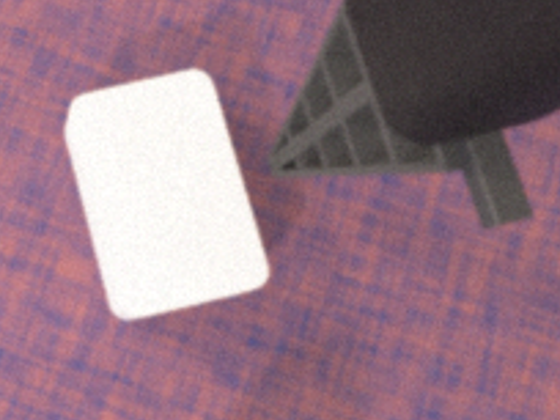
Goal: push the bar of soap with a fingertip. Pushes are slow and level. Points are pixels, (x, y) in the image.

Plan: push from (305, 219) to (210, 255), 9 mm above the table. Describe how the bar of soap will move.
It slides, and turns clockwise by about 15° (seen from above).
